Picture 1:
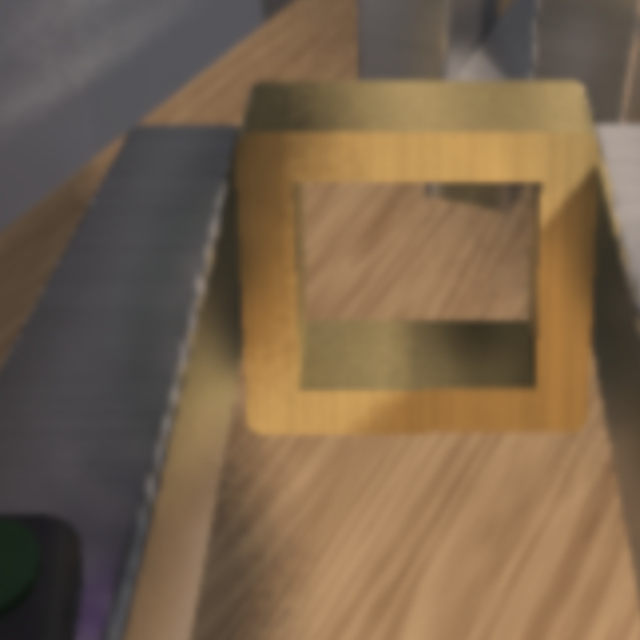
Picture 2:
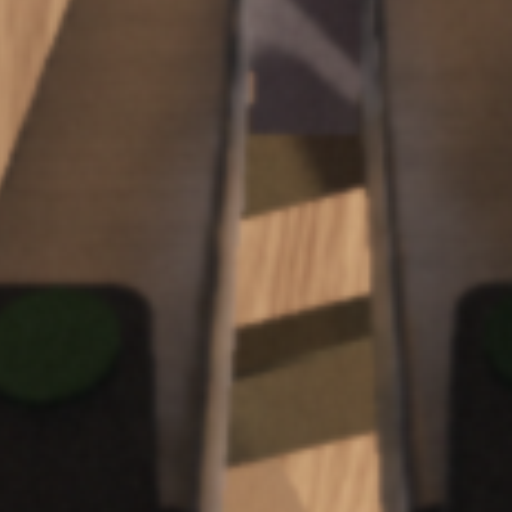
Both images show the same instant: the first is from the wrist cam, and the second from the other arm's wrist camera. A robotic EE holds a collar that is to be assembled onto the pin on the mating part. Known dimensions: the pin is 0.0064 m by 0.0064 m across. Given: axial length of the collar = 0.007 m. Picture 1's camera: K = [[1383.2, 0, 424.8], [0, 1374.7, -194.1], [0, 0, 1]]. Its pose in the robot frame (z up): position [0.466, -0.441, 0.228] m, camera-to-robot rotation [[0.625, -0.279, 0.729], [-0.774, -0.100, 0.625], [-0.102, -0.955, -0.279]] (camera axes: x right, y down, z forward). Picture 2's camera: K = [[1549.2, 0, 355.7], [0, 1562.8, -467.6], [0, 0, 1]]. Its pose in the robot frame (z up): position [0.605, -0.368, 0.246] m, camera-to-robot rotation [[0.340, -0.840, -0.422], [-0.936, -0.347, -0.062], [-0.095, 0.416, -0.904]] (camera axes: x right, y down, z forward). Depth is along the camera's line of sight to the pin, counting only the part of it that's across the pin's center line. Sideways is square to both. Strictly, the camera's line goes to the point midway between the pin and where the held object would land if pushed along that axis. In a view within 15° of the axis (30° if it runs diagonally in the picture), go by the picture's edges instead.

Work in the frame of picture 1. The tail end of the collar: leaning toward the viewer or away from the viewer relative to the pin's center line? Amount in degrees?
Toward, 10°

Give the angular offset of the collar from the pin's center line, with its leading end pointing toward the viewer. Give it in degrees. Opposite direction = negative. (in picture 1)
-10

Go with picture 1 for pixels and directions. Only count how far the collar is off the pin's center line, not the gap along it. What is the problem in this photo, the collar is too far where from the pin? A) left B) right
A

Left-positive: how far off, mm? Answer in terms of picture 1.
1 mm

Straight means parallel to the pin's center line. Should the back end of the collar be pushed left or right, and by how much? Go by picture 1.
Left, 18°
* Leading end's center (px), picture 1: (417, 224)
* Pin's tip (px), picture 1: (464, 171)
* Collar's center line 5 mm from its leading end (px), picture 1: (417, 268)
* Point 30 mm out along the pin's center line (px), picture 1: (287, 452)
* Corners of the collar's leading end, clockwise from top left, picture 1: (248, 78), (585, 77), (575, 361), (259, 362)
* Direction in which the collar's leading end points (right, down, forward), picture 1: [-0.01, -0.28, 0.96]
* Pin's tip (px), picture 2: (306, 103)
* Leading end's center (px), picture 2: (295, 210)
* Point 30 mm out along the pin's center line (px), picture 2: (303, 440)
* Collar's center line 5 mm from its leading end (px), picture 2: (322, 265)
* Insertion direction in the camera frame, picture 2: [0.02, -0.92, -0.39]
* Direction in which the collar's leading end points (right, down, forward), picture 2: [-0.33, -0.87, -0.37]
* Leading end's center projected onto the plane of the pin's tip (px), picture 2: (296, 109)
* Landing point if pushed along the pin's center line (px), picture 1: (456, 163)
